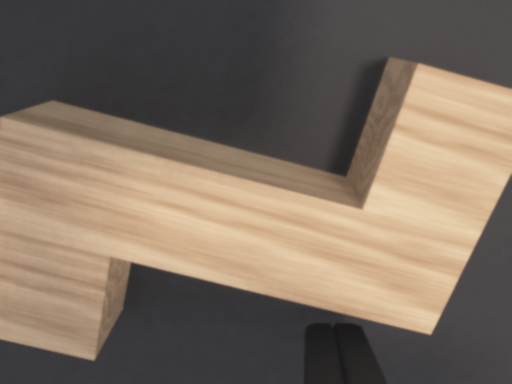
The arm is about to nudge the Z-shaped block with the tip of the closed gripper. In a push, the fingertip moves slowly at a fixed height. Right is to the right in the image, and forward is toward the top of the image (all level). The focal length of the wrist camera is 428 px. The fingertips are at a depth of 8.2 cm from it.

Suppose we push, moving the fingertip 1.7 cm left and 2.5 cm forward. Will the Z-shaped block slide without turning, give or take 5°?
No

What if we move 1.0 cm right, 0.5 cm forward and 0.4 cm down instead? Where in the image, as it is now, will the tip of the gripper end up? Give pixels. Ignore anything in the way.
(380, 302)

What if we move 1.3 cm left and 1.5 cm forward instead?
(266, 265)

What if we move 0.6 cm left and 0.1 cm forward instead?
(300, 328)
